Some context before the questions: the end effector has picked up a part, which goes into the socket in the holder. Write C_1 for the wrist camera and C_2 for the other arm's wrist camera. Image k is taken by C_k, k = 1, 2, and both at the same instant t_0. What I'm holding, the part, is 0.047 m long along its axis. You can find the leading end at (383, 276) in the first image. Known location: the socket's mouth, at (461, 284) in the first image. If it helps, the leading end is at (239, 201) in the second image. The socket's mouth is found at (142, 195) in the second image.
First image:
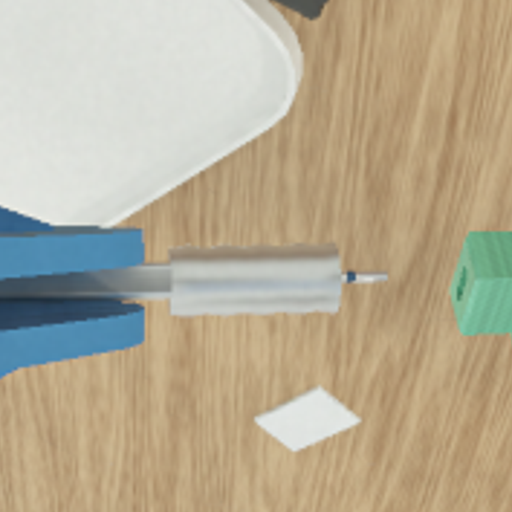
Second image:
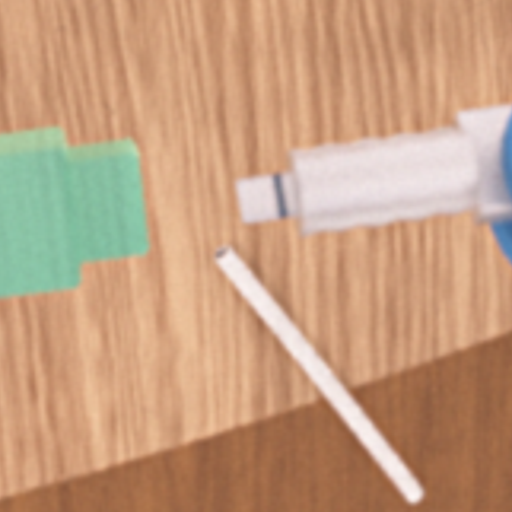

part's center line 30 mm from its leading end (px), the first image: (42, 283)
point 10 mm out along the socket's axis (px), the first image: (354, 288)
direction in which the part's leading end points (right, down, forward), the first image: [1.00, -0.02, -0.02]
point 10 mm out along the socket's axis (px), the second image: (266, 178)
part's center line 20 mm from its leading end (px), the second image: (477, 166)
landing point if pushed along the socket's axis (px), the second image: (144, 214)
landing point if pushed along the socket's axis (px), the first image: (465, 273)

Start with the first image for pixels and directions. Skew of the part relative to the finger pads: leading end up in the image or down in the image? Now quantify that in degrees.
0°

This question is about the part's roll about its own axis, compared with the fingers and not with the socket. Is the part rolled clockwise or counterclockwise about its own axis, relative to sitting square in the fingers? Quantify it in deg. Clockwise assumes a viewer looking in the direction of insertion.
counterclockwise, 7°

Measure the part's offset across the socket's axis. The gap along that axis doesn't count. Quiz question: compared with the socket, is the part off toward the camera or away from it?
Toward it

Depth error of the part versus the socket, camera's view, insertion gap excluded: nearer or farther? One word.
nearer

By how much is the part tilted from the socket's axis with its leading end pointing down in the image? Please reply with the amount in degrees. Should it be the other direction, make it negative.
0

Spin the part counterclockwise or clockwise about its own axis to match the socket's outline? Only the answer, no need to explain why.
counterclockwise

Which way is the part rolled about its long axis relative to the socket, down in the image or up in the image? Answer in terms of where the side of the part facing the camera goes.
down
